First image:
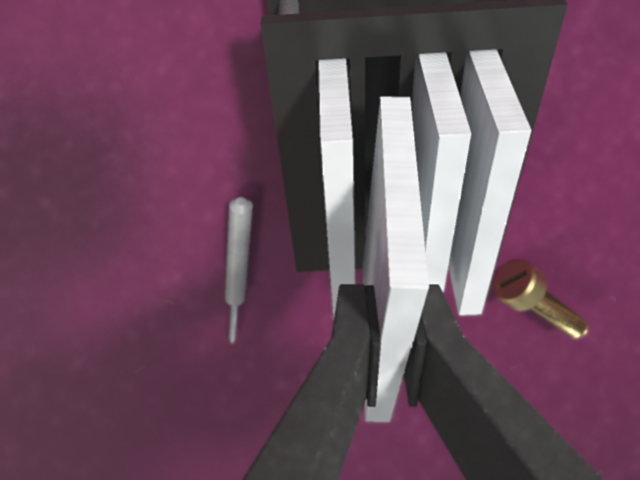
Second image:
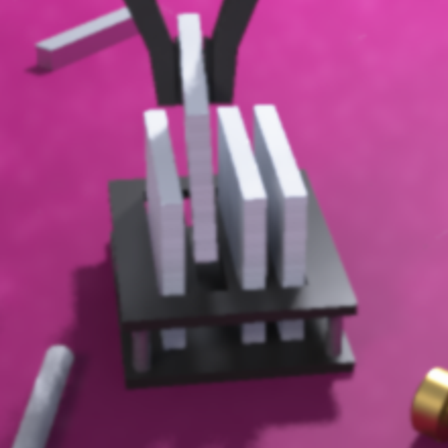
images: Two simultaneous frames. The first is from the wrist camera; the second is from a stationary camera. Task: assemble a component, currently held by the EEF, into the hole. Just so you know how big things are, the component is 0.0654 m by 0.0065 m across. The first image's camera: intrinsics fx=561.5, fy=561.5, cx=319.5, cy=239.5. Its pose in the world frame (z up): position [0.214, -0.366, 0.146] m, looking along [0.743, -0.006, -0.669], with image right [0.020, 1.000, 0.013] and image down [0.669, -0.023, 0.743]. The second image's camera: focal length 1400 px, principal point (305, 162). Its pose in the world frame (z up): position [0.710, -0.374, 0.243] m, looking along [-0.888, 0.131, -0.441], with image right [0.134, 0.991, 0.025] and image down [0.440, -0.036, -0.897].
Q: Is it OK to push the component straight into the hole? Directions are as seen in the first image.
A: Not yet. Swing the component's tail end 3 degrees right and 4 degrees closer to the camera, pivoting on its leading end. Turn it 3 degrees counterclockwise, as seen from its tail end. Then guide it straight in.

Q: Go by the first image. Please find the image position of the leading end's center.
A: (382, 195)

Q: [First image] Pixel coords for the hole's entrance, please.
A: (380, 164)

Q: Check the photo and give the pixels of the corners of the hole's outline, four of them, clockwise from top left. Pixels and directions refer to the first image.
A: (364, 57), (401, 55), (391, 243), (364, 244)

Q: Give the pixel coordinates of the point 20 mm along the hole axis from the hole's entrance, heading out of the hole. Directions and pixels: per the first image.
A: (386, 215)

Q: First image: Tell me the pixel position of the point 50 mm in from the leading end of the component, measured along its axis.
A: (390, 369)

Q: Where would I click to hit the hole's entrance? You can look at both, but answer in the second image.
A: (202, 236)

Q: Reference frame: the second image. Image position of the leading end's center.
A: (200, 202)

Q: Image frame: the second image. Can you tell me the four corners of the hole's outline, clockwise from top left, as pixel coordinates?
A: (179, 189), (204, 187), (229, 290), (200, 292)

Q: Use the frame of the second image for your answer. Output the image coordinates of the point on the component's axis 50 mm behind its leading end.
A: (192, 61)

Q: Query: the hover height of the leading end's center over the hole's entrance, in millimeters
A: 12 mm

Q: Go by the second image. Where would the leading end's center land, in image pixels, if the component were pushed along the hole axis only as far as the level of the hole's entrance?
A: (201, 236)

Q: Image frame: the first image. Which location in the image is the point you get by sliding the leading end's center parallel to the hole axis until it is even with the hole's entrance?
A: (378, 164)
